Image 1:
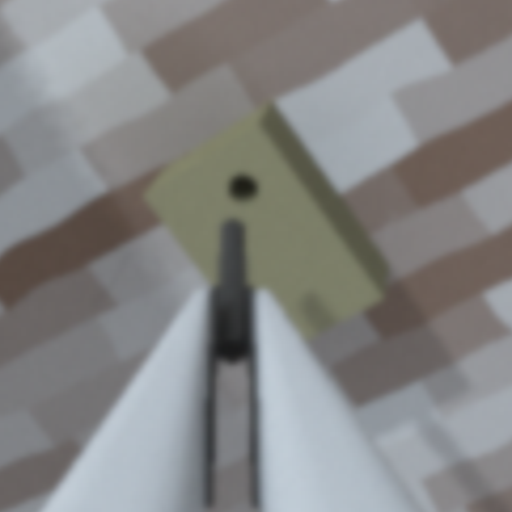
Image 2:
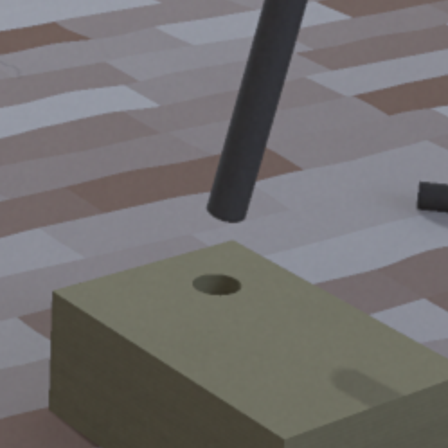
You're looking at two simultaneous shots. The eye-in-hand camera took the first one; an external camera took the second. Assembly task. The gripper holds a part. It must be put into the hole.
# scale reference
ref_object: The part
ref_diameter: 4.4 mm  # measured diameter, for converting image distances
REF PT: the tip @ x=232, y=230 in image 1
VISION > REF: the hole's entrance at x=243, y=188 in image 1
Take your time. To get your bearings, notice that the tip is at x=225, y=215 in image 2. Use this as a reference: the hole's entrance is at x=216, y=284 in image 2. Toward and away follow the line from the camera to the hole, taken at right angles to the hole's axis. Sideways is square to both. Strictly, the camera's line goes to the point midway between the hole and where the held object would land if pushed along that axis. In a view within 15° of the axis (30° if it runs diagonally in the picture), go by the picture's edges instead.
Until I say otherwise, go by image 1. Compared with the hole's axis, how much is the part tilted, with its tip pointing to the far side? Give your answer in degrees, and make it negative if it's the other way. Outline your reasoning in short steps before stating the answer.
Tip at x=232, y=230
30 mm back along its center line: x=232, y=307
If it were straight, that would be at x=192, y=307
The difference has a component of 16.2 px to the near side
At about 5.97 px/mm, that's 16.2 / 5.97 = 2.7 mm
Its back end leans asin(2.7 / 30) = 5° that way, so its tip points to the far side
Answer: 5
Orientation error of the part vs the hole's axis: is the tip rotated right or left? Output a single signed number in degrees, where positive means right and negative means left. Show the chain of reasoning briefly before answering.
Tip at x=232, y=230
30 mm back along its center line: x=232, y=307
If it were straight, that would be at x=192, y=307
The difference has a component of 35.7 px right
At about 6.87 px/mm, that's 35.7 / 6.87 = 5.2 mm
Its back end leans asin(5.2 / 30) = 10° that way, so its tip points left
Answer: -10
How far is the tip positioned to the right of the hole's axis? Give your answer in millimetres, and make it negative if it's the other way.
1.7
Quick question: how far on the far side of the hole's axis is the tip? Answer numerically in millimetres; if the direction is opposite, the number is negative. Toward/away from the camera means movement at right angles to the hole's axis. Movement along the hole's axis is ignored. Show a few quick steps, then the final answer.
Image 1: tip at x=232, y=230, hole at x=243, y=188
Image 2: tip at x=225, y=215, hole at x=216, y=284
Let g be the gap along the axis, d the offset away from image 1's camera, and s the offset to the right in image 1
s ≈ 1.7 mm
In image 1 it looks 7.0 mm out along the axis: 0.4 g + 0.92 d - 0.01 s = 7.0
In image 2 it looks 7.5 mm out along the axis: 0.9 g - 0.4 d - 0.15 s = 7.5
Solving: g = 10.1 mm, d = 3.3 mm
Answer: 3.3
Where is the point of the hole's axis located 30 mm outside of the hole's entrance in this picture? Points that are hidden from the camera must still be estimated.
x=206, y=257
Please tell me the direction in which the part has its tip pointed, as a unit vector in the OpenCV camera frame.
[0.00, -0.30, 0.95]
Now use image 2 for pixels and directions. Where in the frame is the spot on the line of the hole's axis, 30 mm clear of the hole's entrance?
x=233, y=26
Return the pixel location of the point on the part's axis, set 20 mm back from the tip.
x=274, y=42
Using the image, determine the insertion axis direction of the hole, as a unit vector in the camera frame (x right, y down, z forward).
[-0.06, 0.92, 0.39]
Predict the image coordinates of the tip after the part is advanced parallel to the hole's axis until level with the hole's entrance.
x=219, y=299
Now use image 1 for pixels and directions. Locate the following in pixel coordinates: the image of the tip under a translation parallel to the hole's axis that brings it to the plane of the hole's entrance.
x=243, y=208
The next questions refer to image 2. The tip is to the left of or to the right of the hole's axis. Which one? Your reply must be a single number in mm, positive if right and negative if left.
0.4
